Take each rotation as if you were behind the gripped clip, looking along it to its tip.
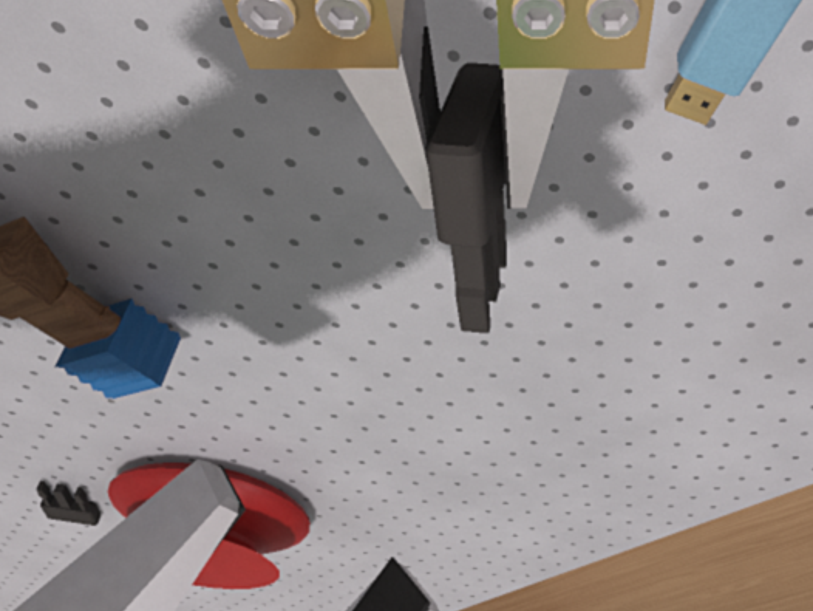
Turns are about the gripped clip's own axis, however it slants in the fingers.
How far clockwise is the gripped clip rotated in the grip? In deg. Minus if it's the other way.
9.2
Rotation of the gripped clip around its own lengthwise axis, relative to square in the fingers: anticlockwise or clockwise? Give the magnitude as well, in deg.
9.2° clockwise
